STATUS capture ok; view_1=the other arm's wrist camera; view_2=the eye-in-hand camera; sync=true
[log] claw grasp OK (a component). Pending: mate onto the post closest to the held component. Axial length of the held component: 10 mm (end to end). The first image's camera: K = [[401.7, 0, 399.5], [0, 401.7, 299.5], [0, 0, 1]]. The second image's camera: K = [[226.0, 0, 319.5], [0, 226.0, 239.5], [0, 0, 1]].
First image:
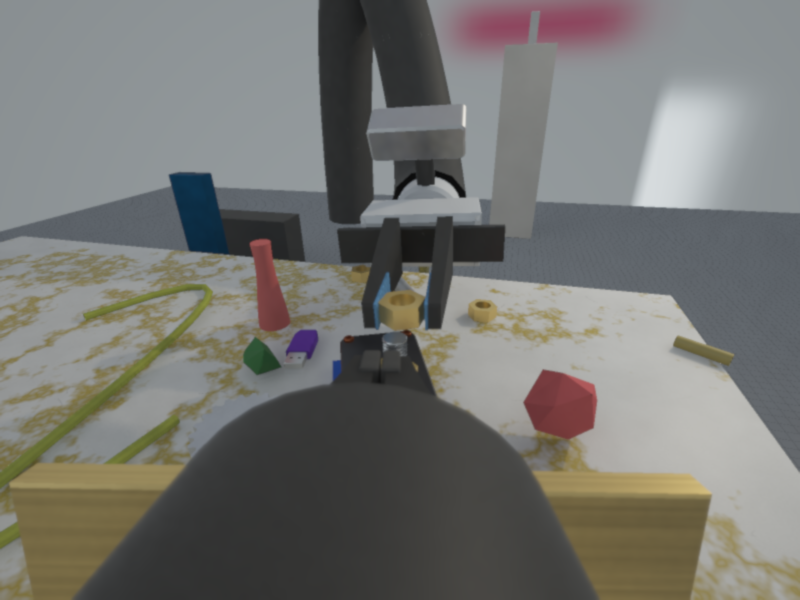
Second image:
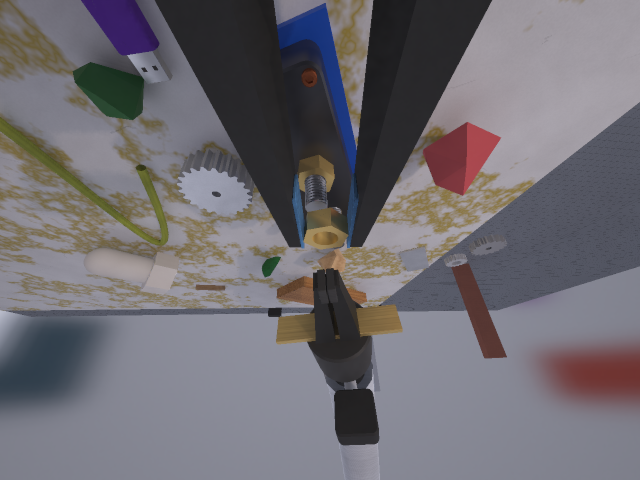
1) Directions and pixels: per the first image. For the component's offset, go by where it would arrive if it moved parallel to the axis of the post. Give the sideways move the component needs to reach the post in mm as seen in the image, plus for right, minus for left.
-4 mm
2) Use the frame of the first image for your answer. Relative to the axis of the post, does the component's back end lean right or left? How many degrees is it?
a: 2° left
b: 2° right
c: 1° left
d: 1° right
a
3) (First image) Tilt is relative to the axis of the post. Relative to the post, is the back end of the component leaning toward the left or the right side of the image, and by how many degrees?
Toward the left side, 2 degrees
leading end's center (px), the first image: [403, 319]
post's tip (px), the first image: [394, 337]
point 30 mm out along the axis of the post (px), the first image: [393, 279]
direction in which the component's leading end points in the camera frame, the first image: [0.06, 0.89, 0.45]
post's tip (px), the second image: [316, 207]
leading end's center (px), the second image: [325, 220]
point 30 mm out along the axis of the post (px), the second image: [318, 260]
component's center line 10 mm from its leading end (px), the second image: [325, 238]
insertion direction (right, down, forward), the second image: [-0.04, -0.86, 0.51]
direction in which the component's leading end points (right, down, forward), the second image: [0.01, -0.86, 0.51]
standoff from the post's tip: 9 mm
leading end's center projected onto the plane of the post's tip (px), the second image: [324, 205]
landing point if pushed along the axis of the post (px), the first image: [403, 336]
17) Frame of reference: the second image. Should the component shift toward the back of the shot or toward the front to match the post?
Toward the back
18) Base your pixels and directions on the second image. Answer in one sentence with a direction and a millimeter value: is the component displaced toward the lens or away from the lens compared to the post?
It is displaced 1 mm toward the lens.
